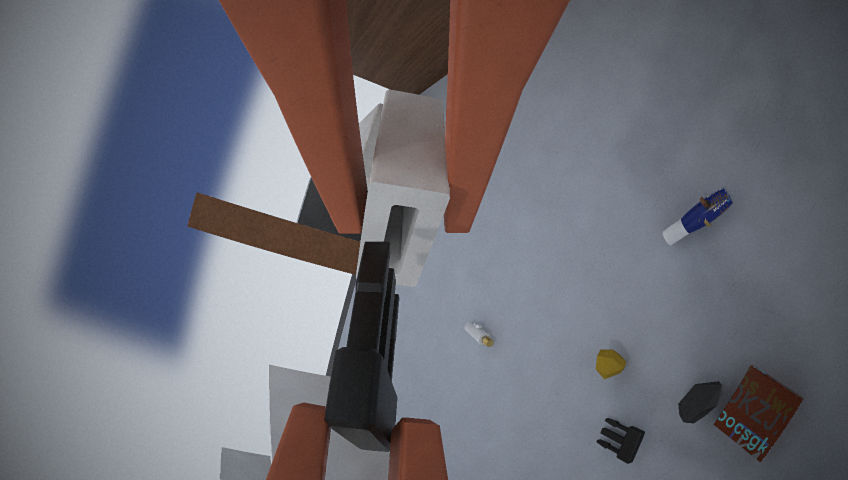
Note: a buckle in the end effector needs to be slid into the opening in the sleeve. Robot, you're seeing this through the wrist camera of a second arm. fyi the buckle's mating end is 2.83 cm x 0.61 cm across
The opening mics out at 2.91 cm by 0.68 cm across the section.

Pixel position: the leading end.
[383, 273]
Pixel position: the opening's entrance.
[396, 243]
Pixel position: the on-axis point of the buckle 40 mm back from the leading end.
[365, 430]
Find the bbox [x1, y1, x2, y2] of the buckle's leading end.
[364, 241, 399, 299]
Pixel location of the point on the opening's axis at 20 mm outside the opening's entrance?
[392, 309]
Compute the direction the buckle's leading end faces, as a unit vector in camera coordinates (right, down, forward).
[0.04, -0.75, 0.66]
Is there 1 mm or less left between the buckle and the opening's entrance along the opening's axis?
no
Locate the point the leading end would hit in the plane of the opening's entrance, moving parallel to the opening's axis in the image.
[385, 245]
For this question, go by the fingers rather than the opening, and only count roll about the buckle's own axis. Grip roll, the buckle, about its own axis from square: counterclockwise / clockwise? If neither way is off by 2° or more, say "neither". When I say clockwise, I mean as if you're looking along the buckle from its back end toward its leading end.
counterclockwise
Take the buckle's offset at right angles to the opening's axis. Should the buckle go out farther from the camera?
No
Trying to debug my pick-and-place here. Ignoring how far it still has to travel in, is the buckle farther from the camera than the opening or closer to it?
Farther
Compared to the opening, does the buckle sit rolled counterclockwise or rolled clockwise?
counterclockwise
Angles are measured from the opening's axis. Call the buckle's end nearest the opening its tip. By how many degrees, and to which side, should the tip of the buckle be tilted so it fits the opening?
3° to the left
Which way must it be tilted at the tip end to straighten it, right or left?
left
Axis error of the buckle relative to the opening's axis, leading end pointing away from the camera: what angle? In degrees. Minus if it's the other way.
1
